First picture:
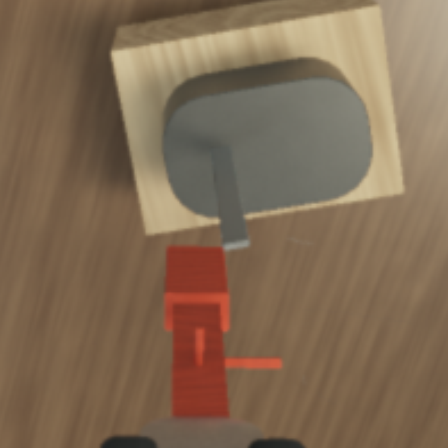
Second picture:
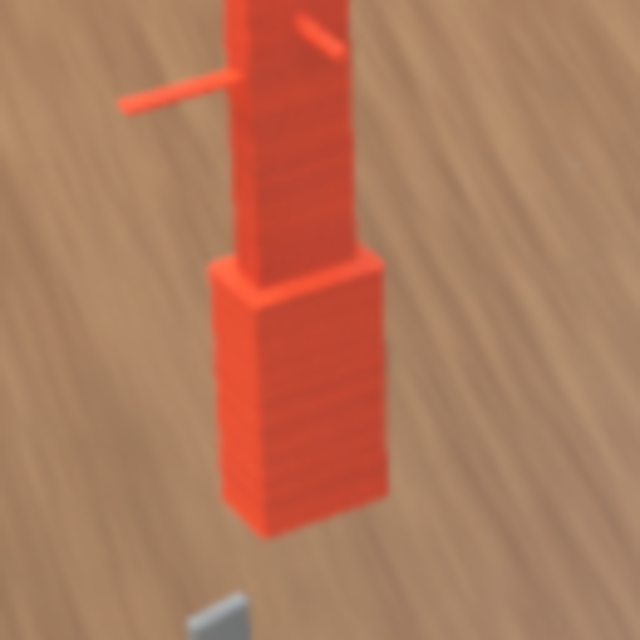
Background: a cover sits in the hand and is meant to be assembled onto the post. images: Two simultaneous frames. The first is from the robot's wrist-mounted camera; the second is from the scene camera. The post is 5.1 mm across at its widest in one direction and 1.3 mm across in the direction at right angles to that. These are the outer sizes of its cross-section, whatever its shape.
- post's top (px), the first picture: [236, 245]
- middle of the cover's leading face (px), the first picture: [194, 262]
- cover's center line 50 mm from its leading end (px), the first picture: [200, 420]
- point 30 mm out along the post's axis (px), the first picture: [248, 322]
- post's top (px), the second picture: [217, 607]
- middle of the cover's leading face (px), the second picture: [305, 498]
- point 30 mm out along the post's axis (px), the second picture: [194, 243]
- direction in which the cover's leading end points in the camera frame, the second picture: [-0.03, 0.83, 0.56]
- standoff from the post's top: 6.0 mm
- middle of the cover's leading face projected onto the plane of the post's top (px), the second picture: [308, 566]
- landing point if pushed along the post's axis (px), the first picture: [194, 249]
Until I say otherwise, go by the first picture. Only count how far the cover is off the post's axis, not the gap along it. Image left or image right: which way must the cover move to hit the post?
Image right
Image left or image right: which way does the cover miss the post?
Image left
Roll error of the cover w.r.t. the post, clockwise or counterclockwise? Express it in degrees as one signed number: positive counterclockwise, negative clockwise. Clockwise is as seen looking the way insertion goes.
-10
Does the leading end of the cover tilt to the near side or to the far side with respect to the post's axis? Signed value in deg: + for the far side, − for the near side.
0
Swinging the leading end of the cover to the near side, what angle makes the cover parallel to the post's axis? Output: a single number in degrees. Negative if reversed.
0
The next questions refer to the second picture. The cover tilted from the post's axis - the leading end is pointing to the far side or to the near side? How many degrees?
0°
